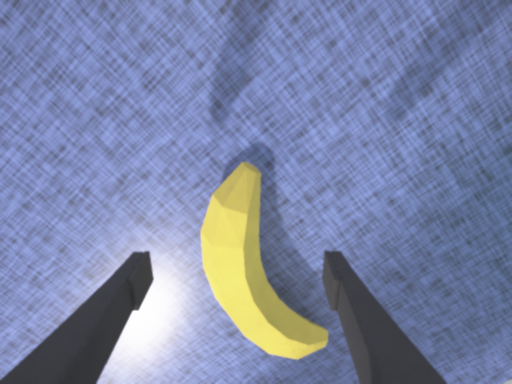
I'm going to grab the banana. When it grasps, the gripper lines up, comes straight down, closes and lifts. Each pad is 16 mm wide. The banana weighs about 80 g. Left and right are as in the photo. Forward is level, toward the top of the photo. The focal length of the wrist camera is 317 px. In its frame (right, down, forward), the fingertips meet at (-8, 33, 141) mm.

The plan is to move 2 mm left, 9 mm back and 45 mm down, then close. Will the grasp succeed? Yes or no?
Yes

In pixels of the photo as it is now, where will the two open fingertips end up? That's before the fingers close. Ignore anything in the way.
(174, 232) and (303, 232)

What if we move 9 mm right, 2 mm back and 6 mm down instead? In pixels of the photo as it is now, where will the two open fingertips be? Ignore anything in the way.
(176, 261) and (340, 261)

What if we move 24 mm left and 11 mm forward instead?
(94, 243) and (269, 242)

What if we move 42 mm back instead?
(162, 336) and (316, 336)

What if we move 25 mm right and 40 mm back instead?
(212, 333) and (366, 334)

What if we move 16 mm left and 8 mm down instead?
(124, 255) and (286, 255)

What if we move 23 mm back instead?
(158, 306) and (318, 306)
